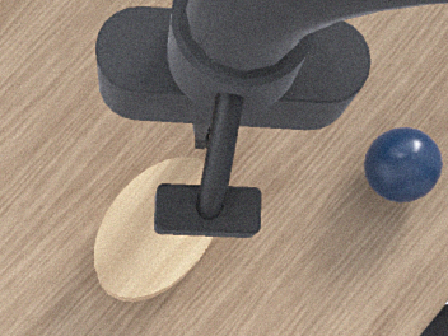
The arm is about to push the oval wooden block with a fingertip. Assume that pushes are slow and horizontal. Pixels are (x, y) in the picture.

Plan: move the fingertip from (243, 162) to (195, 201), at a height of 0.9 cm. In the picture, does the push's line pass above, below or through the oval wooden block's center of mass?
Through it

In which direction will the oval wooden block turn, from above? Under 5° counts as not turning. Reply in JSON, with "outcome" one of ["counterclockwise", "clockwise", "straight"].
{"outcome": "straight"}
